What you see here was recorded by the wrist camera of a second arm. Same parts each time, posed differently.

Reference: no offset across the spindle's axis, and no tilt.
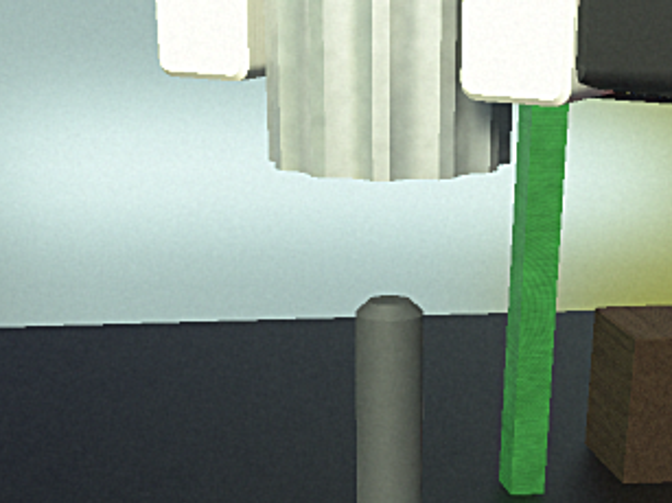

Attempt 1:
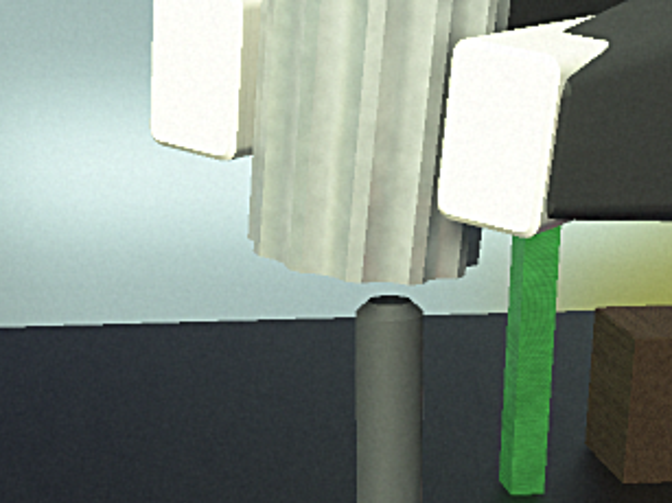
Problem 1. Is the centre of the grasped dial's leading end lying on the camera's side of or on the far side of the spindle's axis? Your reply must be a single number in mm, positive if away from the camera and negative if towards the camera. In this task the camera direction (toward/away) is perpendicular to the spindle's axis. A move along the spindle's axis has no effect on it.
3.3
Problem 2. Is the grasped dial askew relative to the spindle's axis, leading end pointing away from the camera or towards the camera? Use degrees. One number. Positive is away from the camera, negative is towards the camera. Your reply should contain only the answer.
4
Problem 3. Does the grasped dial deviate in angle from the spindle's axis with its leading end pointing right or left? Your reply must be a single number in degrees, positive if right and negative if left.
-5

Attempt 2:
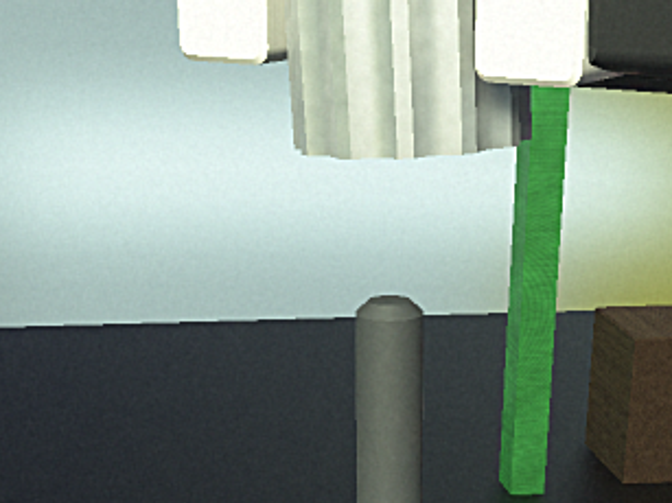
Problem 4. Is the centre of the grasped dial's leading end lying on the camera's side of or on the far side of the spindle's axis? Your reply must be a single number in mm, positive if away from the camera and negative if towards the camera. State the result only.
3.2
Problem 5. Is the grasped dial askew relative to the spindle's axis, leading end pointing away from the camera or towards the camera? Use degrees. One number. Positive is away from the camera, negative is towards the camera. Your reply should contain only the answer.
-2
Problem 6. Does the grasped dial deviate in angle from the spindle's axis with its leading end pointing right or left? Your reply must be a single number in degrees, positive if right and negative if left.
3
